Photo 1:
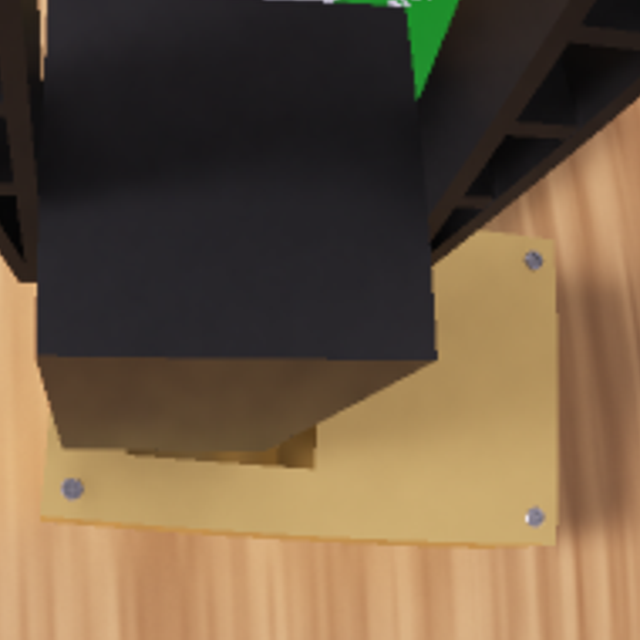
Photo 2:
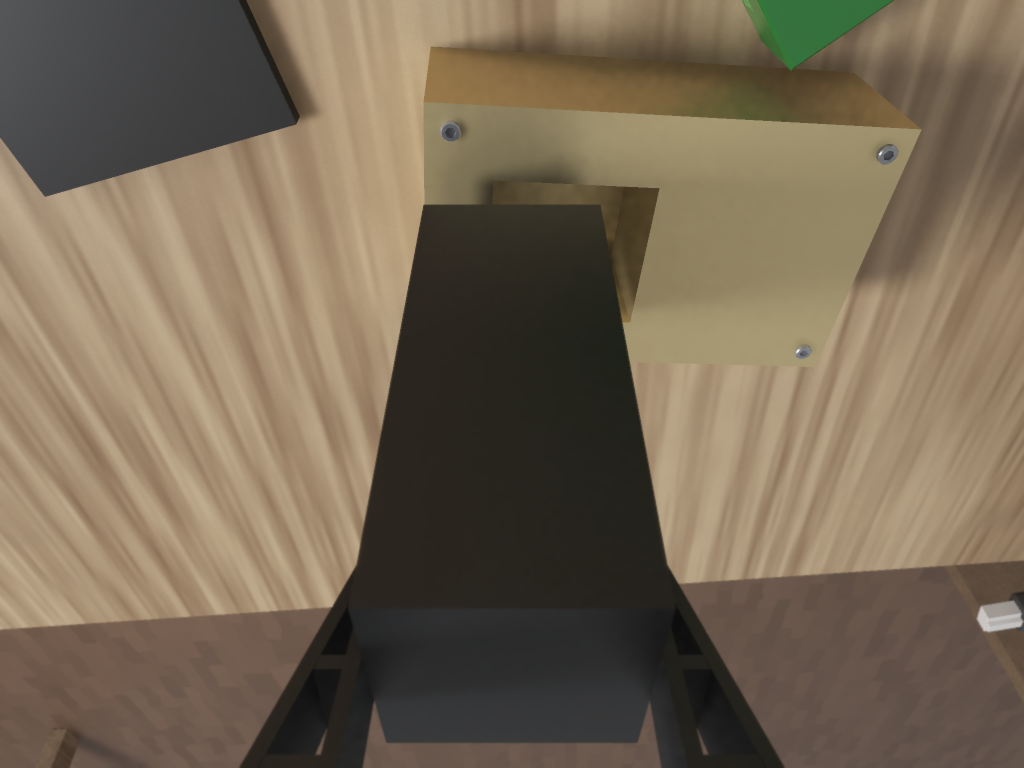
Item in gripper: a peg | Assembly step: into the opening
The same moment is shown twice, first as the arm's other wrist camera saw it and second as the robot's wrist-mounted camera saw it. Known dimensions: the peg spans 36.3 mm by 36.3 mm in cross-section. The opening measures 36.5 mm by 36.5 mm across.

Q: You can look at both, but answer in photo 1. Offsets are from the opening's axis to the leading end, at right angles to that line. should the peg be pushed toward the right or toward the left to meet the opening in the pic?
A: toward the right
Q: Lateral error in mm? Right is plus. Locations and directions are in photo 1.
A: -13.4 mm
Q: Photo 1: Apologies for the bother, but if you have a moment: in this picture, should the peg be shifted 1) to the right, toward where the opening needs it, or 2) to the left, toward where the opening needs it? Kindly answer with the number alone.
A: 1
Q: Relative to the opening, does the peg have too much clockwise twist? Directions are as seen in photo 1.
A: No.
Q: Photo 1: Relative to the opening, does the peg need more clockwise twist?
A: Yes.
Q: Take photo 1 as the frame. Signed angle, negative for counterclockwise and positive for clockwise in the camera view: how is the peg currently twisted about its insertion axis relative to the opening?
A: -4°
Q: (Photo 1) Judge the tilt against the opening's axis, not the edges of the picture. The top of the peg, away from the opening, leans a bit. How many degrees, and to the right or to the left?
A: 3° to the left
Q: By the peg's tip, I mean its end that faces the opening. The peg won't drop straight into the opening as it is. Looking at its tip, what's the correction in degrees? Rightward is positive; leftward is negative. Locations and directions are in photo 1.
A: -3°
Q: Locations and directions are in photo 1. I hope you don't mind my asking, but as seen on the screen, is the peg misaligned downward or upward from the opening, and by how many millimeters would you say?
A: Upward, 1.3 mm
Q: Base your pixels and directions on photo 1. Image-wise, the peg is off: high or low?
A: High
